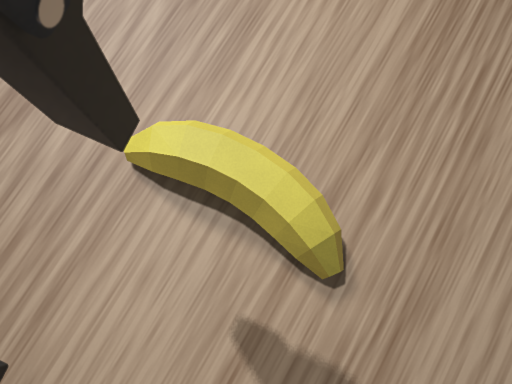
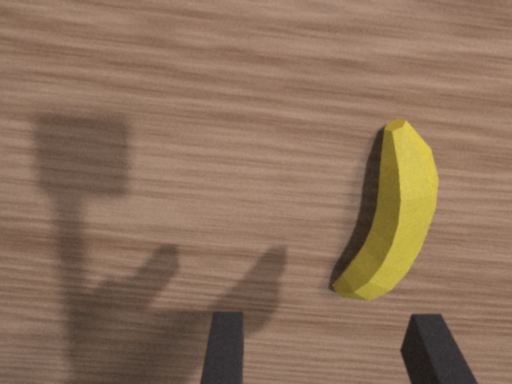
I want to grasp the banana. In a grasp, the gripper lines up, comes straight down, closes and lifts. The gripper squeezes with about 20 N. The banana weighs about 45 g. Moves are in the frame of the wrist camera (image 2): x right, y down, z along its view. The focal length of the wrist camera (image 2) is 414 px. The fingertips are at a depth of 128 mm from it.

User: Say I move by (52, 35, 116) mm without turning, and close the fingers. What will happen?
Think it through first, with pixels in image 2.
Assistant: Open fingertips: (337, 324) and (422, 325)
Their height above the table: 19 mm
Way in: clear.
Between the pads: nothing. They close 12 mm to the side of it.
Answer: The fingers miss it, and close on air.

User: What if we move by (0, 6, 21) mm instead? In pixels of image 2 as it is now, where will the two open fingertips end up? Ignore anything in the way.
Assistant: (245, 328) and (384, 330)

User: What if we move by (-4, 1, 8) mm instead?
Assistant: (233, 327) and (385, 328)

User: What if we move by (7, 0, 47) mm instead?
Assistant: (262, 294) and (380, 295)
